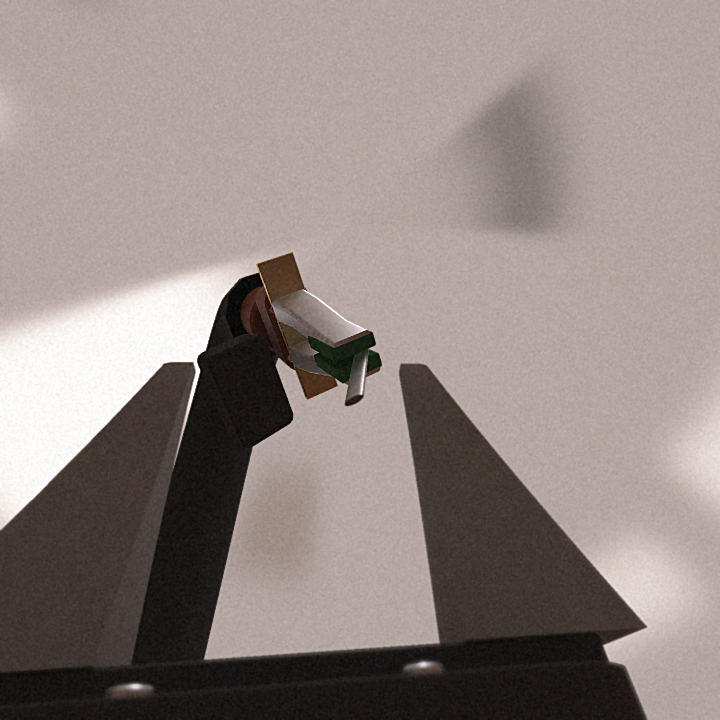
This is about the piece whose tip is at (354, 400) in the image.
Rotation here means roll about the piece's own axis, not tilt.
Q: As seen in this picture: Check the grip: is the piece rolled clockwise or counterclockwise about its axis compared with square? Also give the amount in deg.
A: counterclockwise, 15.4 degrees
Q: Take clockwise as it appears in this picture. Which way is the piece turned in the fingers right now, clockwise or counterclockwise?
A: counterclockwise
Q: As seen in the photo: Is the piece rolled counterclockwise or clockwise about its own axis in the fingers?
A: counterclockwise
